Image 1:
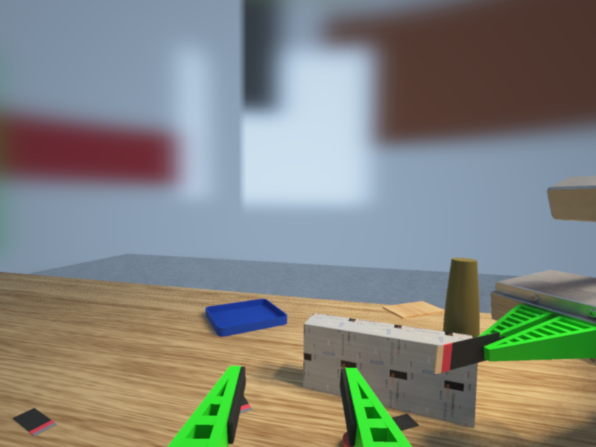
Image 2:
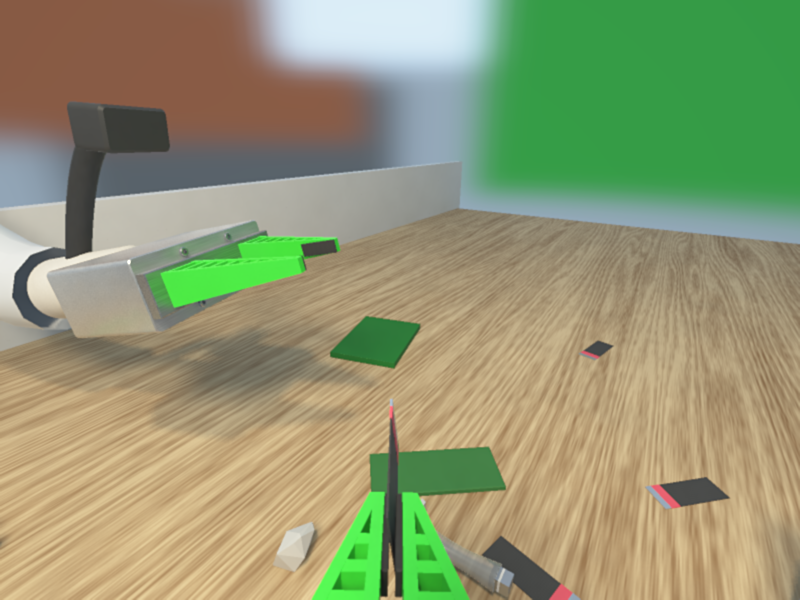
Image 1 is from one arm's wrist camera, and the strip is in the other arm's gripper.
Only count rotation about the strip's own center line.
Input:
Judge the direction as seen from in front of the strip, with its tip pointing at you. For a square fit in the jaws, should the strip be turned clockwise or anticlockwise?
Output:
Anticlockwise

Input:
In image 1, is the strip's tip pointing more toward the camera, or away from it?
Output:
Toward

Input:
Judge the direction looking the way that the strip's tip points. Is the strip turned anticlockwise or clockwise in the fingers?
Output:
Anticlockwise

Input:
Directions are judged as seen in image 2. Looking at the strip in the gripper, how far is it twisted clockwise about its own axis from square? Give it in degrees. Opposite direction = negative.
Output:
-8

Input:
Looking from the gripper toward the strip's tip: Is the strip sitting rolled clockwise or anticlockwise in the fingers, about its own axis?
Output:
Anticlockwise
